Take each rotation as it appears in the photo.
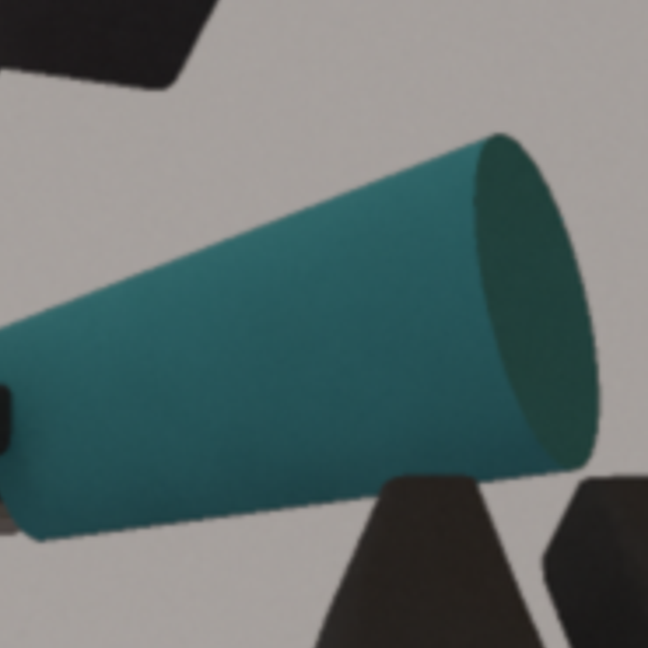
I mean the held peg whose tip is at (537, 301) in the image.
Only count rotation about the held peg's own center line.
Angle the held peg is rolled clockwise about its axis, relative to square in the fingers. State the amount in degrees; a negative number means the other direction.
-15
